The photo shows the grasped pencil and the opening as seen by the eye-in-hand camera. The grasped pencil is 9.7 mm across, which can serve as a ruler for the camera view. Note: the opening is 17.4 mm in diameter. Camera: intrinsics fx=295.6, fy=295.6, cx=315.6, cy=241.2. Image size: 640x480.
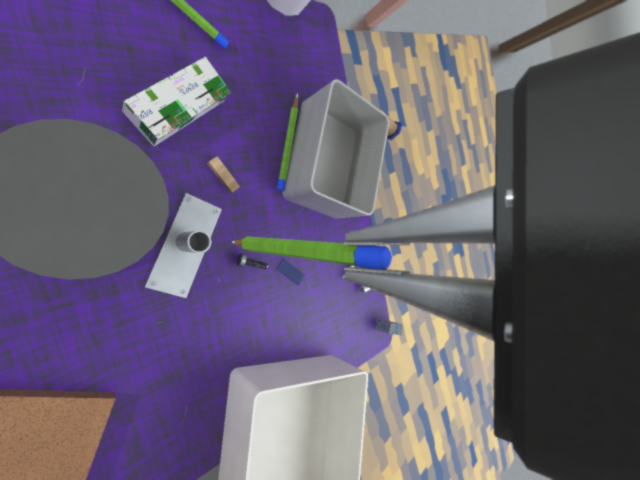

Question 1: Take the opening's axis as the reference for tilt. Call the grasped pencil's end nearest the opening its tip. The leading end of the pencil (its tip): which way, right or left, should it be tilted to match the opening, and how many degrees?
Right, 6.6°
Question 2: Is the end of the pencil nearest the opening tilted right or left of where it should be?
left
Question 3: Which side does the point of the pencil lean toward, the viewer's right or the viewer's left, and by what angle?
The viewer's left, 6.6°
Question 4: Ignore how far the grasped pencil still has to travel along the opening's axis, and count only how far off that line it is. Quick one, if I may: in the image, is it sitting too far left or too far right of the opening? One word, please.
right
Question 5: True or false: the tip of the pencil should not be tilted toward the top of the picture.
True
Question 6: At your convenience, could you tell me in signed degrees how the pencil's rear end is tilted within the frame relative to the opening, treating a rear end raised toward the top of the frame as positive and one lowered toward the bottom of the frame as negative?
-2.9°
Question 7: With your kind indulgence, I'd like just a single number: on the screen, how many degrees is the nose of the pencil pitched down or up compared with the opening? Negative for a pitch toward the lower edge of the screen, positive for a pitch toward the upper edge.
+2.9°
